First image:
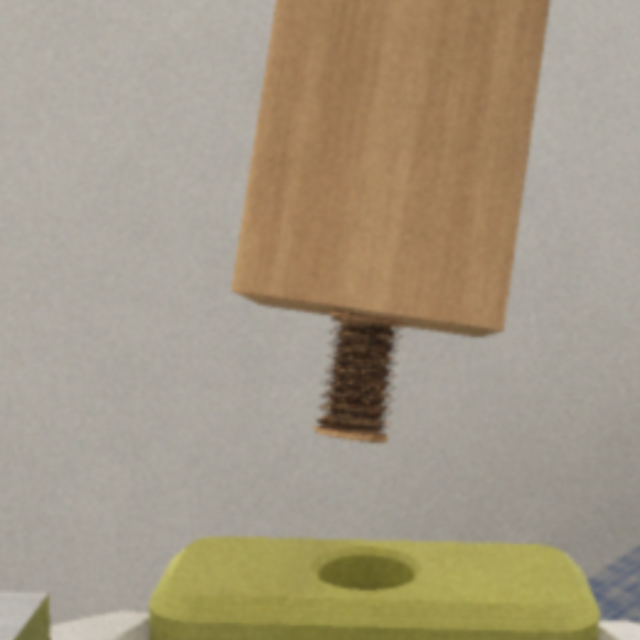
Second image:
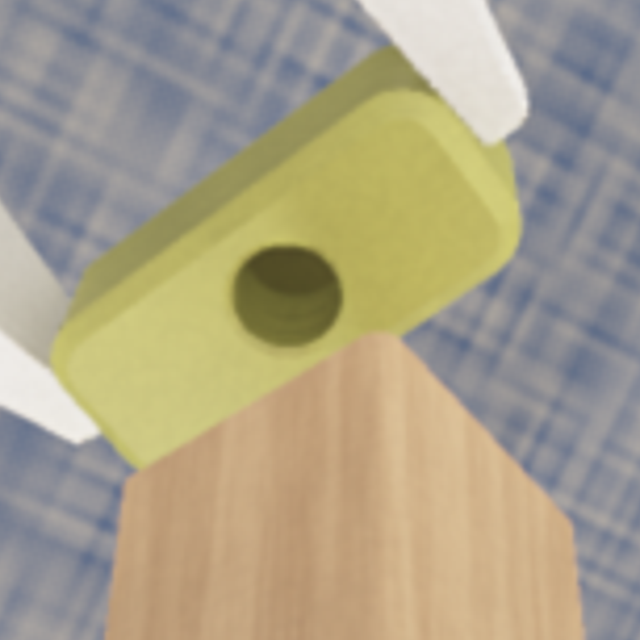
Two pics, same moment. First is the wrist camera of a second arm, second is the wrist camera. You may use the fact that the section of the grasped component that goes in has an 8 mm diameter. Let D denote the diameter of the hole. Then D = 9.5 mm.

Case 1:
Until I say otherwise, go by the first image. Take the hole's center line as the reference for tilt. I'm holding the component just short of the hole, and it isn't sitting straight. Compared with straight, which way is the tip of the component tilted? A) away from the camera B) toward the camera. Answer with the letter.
B
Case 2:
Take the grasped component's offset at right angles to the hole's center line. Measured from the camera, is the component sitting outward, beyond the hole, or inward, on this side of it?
Outward
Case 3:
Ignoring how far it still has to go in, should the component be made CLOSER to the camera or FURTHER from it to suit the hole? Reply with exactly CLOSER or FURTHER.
CLOSER
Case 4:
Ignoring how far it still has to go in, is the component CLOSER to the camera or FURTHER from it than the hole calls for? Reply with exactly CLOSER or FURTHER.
FURTHER
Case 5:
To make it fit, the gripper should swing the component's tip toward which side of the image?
Right
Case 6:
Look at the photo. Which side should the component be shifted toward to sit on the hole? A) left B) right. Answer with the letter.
B
